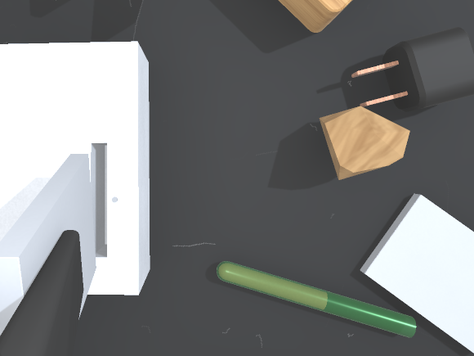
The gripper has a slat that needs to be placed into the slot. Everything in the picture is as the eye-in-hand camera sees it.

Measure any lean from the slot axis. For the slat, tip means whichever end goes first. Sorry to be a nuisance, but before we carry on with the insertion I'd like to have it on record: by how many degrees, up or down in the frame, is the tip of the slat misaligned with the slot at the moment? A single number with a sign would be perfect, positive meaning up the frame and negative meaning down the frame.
+20°

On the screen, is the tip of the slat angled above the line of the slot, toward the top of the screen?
Yes

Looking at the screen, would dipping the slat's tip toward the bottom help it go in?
Yes

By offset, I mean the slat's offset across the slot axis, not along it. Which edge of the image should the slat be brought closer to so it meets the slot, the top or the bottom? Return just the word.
top

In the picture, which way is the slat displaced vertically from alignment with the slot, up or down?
Down

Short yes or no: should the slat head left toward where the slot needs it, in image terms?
No
